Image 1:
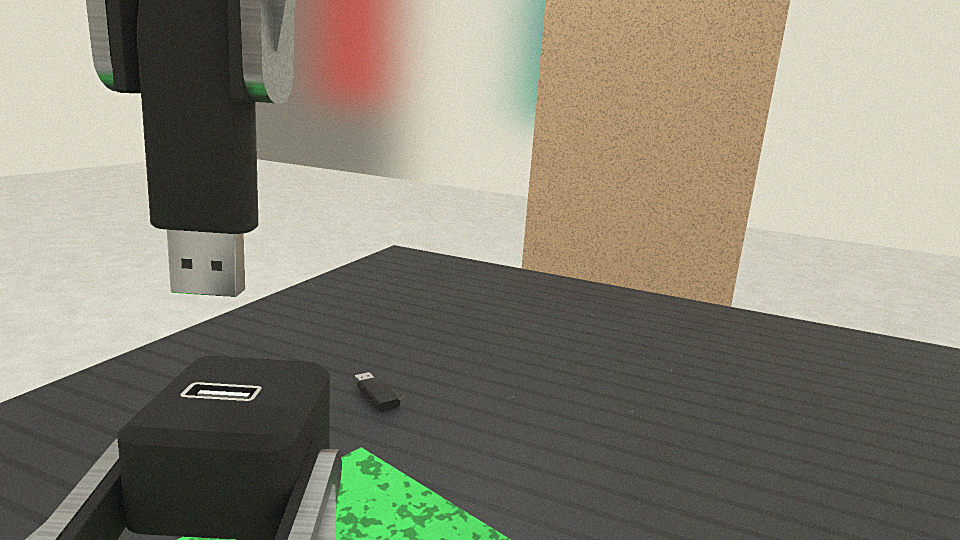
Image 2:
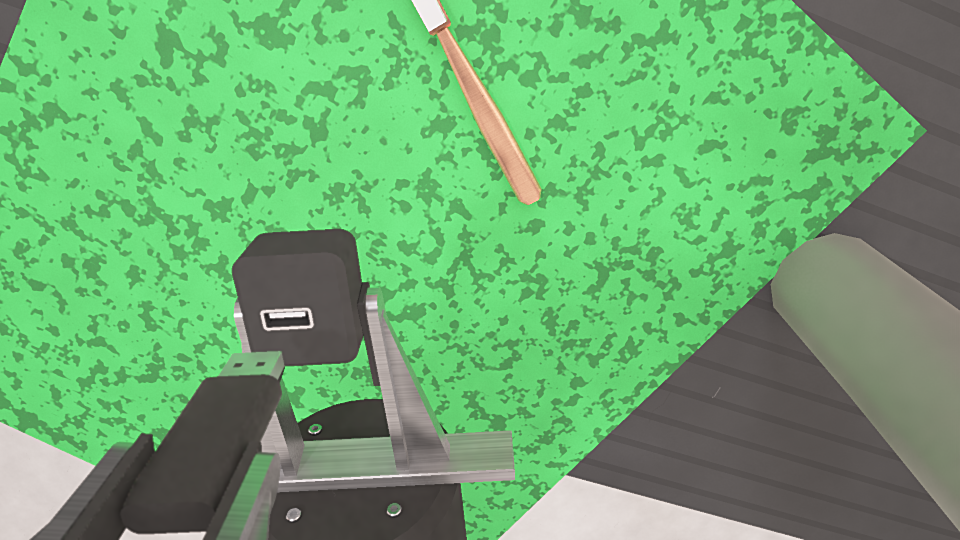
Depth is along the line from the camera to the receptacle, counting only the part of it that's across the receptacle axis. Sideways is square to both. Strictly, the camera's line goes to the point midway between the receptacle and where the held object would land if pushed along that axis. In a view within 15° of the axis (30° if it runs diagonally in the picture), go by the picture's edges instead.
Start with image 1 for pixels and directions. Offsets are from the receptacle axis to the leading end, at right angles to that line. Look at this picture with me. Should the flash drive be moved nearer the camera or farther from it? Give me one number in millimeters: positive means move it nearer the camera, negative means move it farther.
+1 mm
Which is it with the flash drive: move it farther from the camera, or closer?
Move it closer to the camera, 1 mm.
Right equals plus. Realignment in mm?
1 mm
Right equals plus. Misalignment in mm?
-1 mm
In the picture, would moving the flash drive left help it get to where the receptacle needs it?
No
